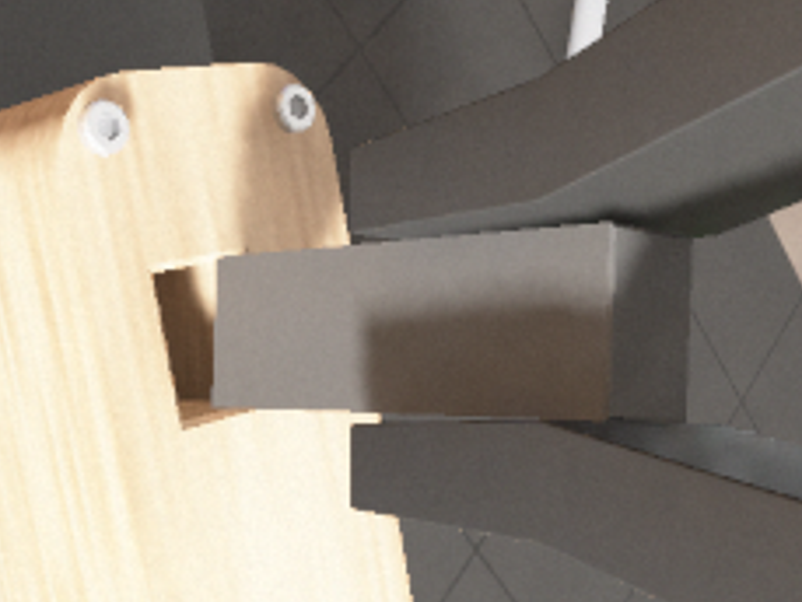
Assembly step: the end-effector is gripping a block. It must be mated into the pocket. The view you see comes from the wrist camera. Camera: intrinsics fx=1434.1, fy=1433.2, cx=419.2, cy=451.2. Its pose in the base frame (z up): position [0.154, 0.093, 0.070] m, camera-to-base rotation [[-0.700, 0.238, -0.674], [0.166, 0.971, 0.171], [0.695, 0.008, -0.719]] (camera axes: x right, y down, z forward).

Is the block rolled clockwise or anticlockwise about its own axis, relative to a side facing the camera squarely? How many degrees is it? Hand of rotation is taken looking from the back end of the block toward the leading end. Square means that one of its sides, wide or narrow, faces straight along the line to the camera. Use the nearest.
Clockwise, 4°
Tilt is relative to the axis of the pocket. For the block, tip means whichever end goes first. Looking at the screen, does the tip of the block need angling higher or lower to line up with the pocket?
Lower
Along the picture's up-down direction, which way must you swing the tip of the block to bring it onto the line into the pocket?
Downward
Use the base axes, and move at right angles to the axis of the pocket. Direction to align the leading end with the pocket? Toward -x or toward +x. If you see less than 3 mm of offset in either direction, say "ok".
ok
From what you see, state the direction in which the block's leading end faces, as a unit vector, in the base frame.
[0.00, -0.04, -1.00]
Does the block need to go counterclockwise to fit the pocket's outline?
Yes
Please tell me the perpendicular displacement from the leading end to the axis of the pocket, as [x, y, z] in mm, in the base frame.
[-1.0, 0.0, 0.0]
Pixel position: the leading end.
(254, 335)
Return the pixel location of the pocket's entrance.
(215, 337)
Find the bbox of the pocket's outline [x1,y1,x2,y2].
[156, 255, 270, 421]
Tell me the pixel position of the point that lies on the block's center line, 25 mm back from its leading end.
(420, 331)
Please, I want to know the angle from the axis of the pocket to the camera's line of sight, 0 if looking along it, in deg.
36°
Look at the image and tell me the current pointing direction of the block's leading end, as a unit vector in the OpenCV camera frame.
[-0.70, -0.04, 0.71]
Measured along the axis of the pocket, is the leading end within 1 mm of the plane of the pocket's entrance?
No
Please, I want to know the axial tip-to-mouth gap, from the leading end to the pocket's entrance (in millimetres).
8 mm
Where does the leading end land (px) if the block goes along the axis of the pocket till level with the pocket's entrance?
(208, 338)
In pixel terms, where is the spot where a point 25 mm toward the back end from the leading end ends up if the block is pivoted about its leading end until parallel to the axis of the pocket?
(419, 321)
